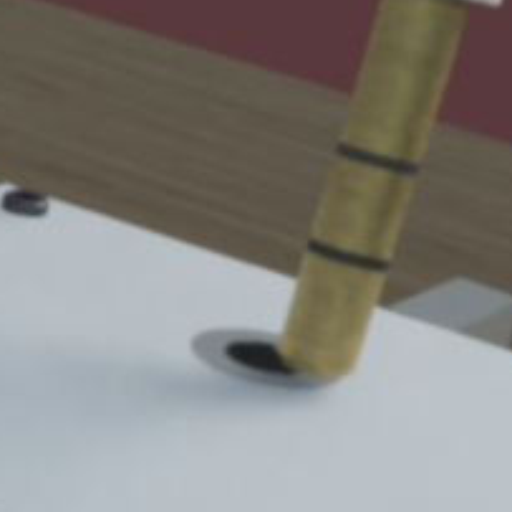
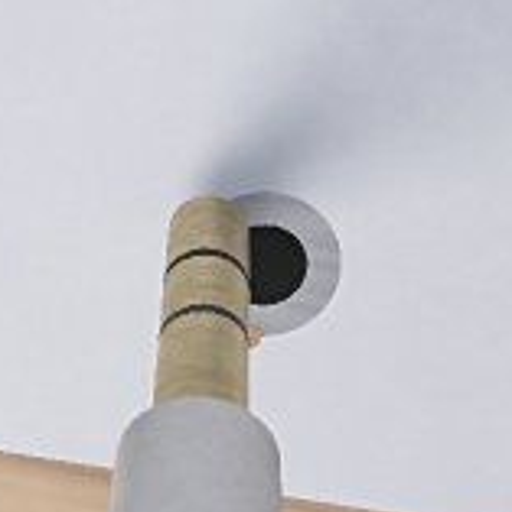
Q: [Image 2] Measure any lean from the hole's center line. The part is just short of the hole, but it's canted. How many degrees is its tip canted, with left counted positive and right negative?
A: -3°
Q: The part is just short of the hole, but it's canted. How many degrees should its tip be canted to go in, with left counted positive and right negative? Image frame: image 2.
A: +3°
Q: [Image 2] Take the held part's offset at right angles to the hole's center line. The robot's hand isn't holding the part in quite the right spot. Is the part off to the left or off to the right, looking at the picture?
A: It's off to the left.
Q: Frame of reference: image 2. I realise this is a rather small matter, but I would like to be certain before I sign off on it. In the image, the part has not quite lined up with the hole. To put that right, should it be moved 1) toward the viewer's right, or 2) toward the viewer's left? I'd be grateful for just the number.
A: 1
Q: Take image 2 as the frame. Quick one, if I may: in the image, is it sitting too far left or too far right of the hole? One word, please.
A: left
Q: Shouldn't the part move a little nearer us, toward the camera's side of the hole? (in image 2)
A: No
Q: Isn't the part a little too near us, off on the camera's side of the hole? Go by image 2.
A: Yes
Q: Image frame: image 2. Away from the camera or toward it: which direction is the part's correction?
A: Away from the camera.
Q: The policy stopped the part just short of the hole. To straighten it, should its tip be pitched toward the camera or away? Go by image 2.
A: Its tip should be pitched away from the camera.
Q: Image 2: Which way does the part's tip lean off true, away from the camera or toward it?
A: Toward
